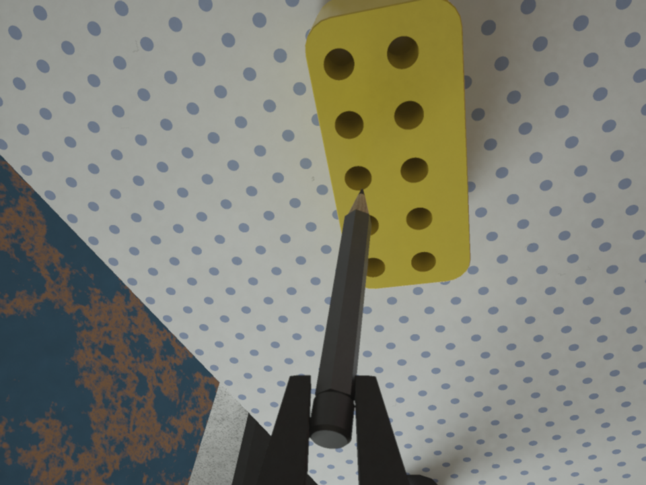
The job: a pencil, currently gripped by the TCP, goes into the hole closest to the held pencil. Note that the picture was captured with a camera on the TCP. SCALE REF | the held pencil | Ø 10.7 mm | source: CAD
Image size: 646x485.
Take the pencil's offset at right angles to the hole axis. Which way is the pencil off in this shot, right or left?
It's off to the right.
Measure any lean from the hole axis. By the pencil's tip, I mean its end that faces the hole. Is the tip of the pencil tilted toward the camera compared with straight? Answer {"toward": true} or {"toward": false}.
{"toward": true}
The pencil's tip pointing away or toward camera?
toward
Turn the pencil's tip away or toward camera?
away
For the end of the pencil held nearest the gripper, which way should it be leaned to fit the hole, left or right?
right
